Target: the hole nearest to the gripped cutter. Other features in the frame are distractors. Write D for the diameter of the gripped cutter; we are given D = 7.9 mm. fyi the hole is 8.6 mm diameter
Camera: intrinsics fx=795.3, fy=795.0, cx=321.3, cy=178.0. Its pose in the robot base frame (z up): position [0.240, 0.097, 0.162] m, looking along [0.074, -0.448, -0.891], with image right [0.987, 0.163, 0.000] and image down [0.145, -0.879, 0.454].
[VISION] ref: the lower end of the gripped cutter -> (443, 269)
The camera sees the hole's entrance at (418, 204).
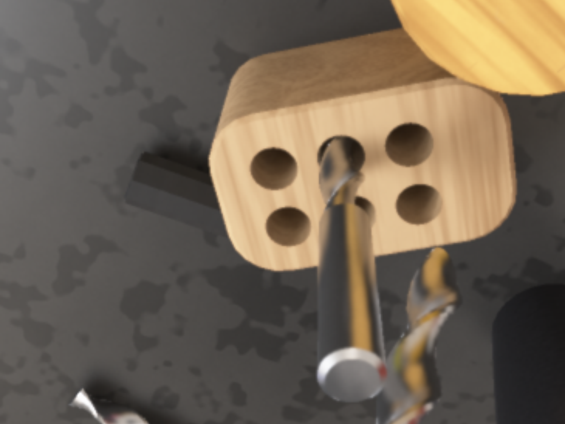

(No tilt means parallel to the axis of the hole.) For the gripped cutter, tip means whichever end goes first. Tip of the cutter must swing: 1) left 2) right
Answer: 1
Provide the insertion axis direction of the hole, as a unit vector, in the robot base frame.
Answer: [0.00, 0.00, -1.00]
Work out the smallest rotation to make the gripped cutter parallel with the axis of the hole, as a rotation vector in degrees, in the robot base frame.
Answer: [-3, 16, 0]
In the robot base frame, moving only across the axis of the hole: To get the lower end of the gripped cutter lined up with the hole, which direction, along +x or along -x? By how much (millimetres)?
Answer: -x, 0.1 mm
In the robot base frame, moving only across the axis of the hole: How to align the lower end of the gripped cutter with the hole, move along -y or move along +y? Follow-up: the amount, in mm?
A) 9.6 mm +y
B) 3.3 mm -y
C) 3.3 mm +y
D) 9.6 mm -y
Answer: B
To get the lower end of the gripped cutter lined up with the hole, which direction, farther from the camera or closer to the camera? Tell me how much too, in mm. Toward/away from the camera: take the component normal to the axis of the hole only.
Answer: Farther, 3.0 mm
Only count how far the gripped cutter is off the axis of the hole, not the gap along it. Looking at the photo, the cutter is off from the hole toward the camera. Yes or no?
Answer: Yes
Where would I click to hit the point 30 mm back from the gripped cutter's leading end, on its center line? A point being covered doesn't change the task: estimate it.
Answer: (406, 403)
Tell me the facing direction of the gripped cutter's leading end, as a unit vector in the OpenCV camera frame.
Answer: [0.28, -0.44, 0.85]
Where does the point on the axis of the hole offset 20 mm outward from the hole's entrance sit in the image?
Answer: (432, 264)
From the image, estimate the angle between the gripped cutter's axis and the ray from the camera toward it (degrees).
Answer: 34 degrees
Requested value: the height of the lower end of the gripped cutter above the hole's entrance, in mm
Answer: 26.3 mm
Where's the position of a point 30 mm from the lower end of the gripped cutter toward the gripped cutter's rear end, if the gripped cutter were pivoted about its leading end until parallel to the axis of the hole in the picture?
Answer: (477, 409)
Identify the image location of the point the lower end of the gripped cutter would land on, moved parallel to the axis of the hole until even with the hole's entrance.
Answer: (423, 188)
